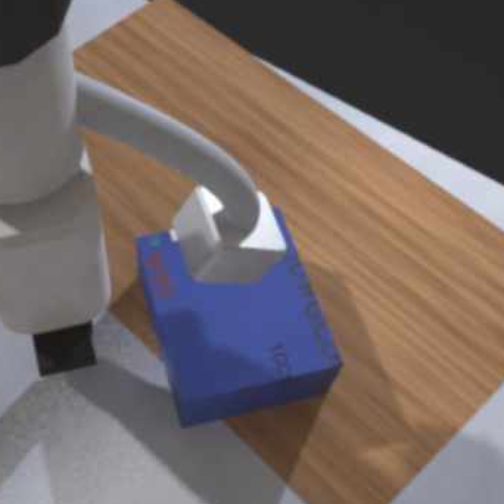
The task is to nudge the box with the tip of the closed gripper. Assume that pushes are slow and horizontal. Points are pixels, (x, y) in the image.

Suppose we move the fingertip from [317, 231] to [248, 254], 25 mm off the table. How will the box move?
It slides, and turns counterclockwise by about 20° (seen from above).
